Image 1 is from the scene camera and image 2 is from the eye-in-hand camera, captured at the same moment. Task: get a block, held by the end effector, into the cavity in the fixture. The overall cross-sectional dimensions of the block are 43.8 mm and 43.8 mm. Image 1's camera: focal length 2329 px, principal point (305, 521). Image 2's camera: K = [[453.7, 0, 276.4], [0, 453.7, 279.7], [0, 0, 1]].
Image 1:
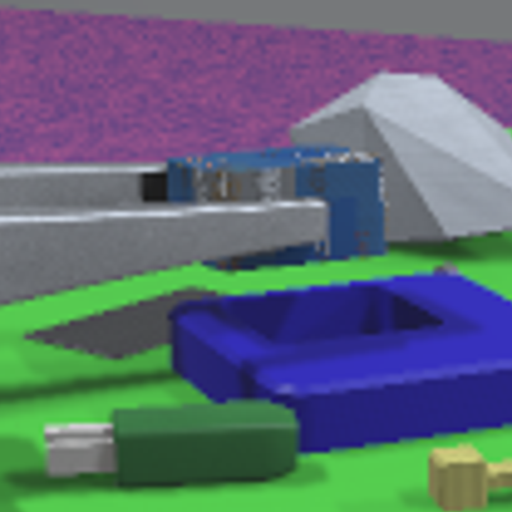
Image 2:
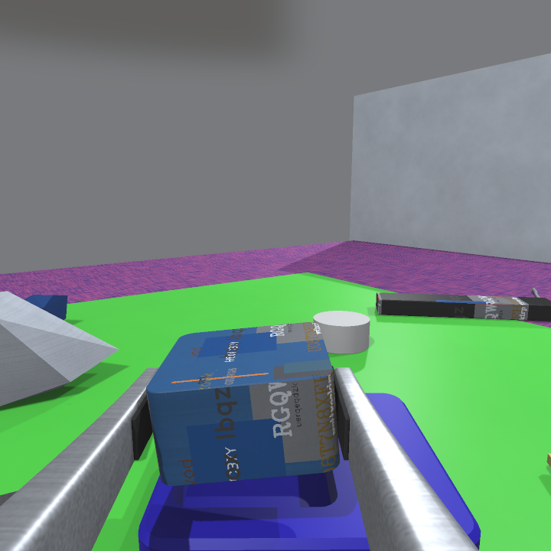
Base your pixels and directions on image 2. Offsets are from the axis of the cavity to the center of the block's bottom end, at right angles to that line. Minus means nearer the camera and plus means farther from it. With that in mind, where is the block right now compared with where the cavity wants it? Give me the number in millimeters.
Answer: -13.5 mm

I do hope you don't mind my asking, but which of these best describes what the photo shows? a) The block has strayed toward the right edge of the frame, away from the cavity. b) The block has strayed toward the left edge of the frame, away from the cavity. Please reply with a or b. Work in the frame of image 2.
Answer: b

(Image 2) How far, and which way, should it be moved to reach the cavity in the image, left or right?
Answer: 1.0 mm right

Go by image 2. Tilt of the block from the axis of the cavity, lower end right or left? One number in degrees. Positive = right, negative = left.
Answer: 6

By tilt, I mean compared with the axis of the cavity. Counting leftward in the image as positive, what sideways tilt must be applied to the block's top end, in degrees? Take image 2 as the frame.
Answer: -6°

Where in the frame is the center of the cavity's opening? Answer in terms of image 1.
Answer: (330, 313)

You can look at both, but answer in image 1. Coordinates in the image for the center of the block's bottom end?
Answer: (278, 253)

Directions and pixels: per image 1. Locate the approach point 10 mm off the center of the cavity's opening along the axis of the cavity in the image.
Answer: (329, 275)

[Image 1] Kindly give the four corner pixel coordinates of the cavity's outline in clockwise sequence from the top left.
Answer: (214, 302), (377, 283), (451, 324), (277, 346)

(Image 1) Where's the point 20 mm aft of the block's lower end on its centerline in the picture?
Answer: (273, 173)

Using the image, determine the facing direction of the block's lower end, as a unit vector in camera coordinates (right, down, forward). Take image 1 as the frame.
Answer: [0.05, 0.97, 0.25]

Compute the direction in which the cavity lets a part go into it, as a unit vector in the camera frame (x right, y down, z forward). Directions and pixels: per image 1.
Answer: [0.02, 0.94, 0.34]

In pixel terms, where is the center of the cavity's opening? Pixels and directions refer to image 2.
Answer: (257, 457)

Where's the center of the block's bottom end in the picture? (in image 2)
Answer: (253, 431)

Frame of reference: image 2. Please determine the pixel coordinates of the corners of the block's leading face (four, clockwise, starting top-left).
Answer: (191, 402), (323, 390), (342, 471), (156, 488)

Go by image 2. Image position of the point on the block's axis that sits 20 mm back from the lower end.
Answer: (245, 364)

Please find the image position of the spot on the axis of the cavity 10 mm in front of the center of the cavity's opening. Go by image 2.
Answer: (257, 428)

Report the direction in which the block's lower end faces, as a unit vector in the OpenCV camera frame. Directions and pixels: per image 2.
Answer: [0.10, 0.98, 0.19]

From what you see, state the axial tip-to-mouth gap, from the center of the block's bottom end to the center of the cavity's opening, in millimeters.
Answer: 16.8 mm

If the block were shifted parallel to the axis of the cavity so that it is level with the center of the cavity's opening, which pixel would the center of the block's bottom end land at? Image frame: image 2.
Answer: (254, 484)

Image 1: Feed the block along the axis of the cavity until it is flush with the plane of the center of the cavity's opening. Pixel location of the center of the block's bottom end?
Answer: (279, 319)

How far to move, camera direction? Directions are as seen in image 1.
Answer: 4.5 mm away from the camera.

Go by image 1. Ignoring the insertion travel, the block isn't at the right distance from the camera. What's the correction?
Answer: Move it farther from the camera.

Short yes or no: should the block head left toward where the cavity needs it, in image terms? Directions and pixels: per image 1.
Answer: No

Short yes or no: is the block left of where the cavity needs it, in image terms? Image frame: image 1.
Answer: Yes

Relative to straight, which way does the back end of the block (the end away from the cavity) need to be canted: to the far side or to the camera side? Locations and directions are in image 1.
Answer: Camera side
